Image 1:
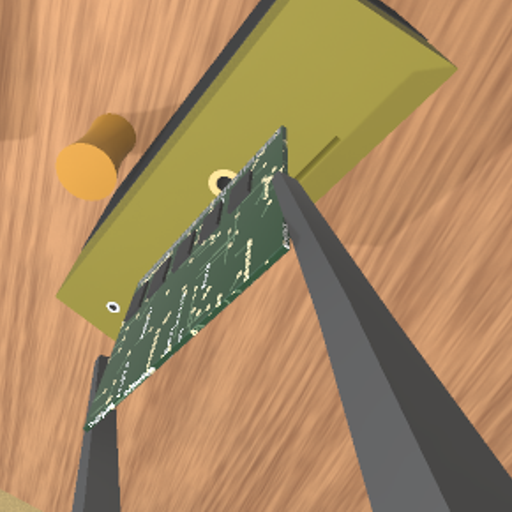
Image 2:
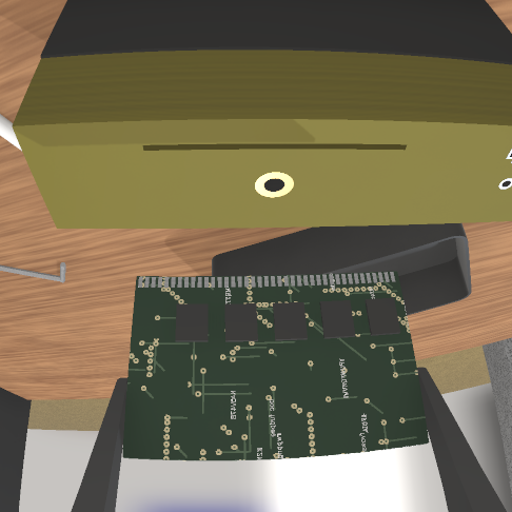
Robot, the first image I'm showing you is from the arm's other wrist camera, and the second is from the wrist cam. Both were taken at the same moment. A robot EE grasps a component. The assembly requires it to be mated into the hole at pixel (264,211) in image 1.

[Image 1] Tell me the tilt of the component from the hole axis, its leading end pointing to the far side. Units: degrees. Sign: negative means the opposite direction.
0
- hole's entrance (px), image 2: (278, 146)
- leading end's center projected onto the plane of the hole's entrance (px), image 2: (264, 198)
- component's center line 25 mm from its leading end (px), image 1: (191, 265)
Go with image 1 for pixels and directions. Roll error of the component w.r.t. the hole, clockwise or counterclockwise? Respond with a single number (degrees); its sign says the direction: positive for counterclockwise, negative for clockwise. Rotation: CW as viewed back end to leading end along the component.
0
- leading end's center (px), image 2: (270, 276)
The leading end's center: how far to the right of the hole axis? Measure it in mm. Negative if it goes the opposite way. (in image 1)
-20.3
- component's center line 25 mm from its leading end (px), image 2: (275, 353)
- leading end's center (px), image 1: (203, 214)
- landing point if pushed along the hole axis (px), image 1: (215, 168)
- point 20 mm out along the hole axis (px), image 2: (285, 198)
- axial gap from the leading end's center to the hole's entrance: 30.4 mm
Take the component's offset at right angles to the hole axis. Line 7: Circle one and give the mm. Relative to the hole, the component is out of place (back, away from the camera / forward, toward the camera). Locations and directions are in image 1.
Forward, toward the camera, 14.9 mm
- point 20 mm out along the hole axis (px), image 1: (262, 244)
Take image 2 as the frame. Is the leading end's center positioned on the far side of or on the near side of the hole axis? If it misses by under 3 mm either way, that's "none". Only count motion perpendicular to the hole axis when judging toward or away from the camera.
far side
